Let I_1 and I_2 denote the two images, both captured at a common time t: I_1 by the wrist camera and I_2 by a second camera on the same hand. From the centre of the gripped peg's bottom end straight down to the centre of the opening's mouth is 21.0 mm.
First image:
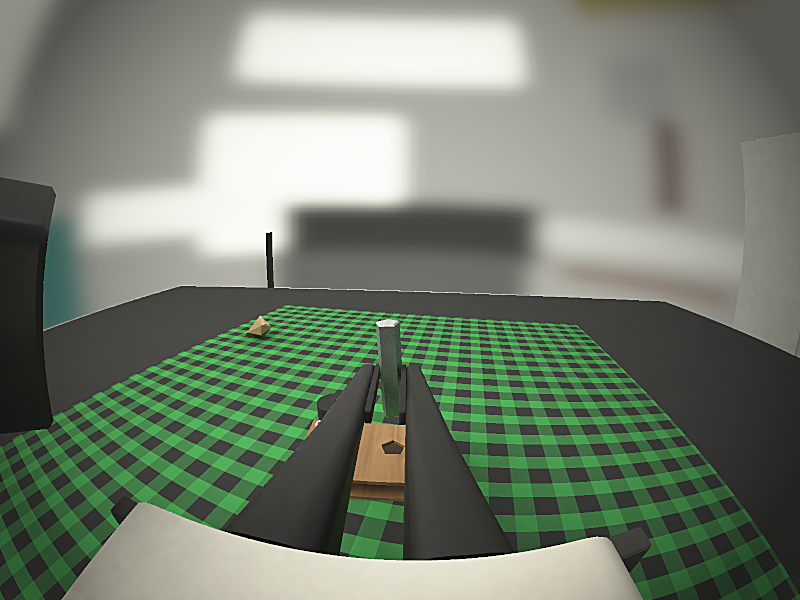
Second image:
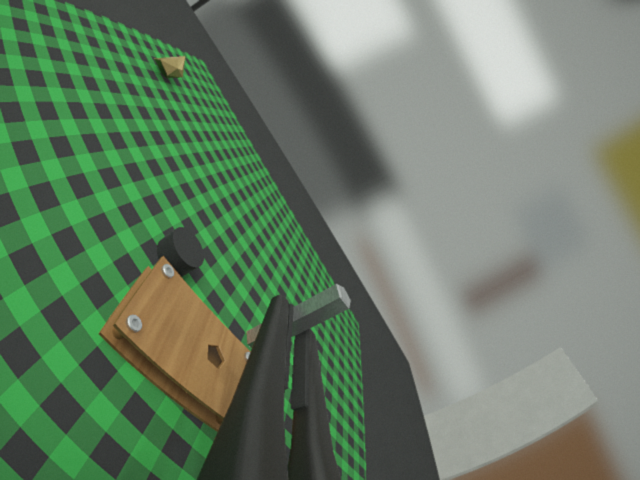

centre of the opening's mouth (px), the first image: [393, 447]
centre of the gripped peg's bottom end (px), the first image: [393, 412]
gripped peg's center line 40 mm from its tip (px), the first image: [387, 331]
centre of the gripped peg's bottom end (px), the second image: [252, 341]
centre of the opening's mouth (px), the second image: [216, 355]
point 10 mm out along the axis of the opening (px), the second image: [232, 349]
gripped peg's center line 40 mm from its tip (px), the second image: [335, 299]
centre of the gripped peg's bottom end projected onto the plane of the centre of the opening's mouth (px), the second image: [216, 356]
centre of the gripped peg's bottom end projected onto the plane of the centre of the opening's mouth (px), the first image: [393, 447]

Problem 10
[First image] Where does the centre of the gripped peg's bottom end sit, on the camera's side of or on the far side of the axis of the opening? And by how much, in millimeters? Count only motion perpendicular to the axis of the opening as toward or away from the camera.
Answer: camera's side, 0.1 mm

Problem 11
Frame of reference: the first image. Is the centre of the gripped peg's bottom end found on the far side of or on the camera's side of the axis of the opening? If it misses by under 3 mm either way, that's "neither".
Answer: neither

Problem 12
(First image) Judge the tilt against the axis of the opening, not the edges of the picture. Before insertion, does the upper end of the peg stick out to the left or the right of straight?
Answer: left

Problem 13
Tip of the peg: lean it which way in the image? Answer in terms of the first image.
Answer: Left
